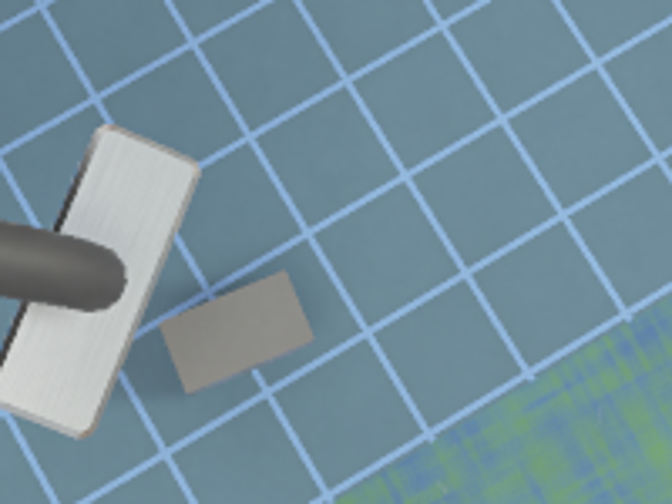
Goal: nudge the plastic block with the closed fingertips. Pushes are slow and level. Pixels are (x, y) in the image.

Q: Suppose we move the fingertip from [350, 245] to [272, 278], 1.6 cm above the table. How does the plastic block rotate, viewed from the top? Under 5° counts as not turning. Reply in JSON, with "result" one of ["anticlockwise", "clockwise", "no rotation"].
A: {"result": "anticlockwise"}
